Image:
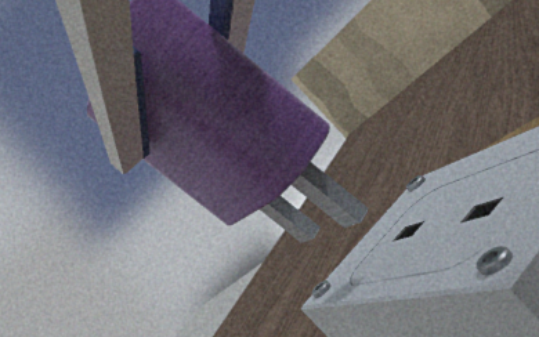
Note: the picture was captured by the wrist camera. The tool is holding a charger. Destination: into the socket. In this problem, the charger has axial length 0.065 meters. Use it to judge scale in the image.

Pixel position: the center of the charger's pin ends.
(332, 228)

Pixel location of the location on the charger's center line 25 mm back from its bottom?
(252, 163)

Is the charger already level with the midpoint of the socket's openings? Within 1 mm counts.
No

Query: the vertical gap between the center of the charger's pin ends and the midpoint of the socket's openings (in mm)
11

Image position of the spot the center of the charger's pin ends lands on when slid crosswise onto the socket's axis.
(406, 183)

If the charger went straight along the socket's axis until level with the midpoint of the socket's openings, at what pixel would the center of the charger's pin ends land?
(363, 261)

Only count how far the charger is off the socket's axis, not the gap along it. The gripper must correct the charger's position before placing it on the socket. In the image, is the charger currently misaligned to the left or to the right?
To the left

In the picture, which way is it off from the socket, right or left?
left

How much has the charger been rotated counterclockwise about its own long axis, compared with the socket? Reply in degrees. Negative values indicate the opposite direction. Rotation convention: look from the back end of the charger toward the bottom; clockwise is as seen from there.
0

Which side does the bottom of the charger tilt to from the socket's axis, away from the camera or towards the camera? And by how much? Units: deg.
5° away

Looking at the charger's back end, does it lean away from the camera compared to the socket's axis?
No

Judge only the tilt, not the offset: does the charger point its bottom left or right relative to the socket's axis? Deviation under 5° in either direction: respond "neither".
Right

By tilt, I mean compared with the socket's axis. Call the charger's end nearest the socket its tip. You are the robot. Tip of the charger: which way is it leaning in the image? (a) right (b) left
a

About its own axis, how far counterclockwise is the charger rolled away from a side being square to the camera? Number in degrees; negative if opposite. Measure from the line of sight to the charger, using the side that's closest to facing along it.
26

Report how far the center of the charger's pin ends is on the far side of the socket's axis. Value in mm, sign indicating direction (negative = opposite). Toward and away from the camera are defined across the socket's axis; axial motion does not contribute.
13

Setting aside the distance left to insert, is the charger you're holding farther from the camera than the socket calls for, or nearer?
Farther

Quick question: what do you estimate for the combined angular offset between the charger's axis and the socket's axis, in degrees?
9
